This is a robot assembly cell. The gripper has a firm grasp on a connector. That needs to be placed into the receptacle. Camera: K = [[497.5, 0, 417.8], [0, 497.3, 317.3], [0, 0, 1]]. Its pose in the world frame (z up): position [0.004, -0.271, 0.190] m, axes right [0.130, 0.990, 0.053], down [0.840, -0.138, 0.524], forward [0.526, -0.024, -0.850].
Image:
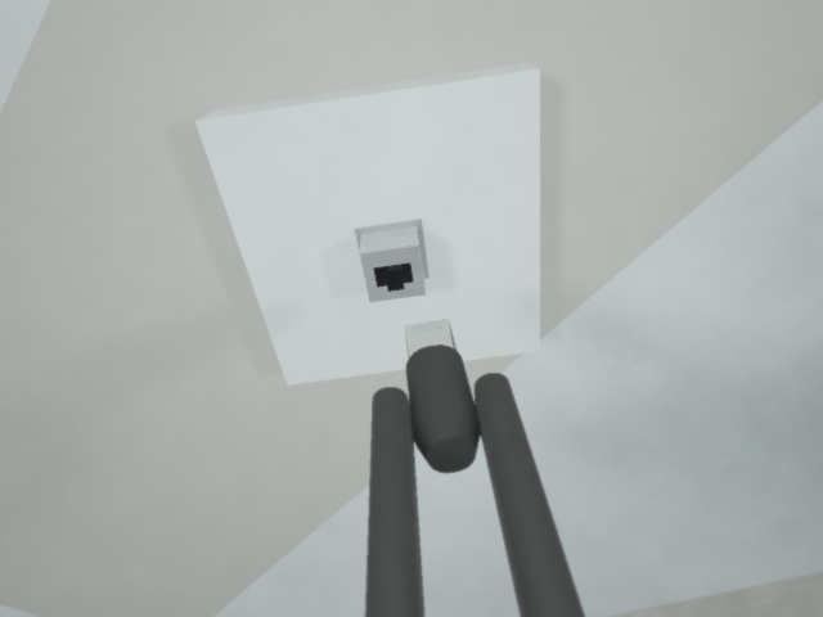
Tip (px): (427, 332)
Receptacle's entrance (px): (393, 275)
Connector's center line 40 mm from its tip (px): (450, 448)
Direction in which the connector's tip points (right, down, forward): [-0.09, -0.54, 0.84]
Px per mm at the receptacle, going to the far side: 2.8
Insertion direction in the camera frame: [-0.05, -0.52, 0.85]
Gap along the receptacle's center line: 36.4 mm
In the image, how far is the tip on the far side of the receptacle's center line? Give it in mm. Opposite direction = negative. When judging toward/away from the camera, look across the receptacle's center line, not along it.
-1.0
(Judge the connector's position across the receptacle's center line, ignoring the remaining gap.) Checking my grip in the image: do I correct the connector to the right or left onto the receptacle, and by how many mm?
Left, 8.6 mm
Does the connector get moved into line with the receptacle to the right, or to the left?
left
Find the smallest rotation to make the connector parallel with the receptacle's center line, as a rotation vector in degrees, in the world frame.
[2, -1, 0]
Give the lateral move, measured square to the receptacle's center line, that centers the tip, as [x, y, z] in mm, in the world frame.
[0.4, -8.7, 0.0]
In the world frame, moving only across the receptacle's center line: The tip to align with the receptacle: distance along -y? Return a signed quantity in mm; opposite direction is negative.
8.7
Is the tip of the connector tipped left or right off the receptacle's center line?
Left
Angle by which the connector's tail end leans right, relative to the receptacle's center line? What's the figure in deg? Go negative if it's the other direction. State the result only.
2
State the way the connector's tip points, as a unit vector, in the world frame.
[-0.02, -0.04, -1.00]
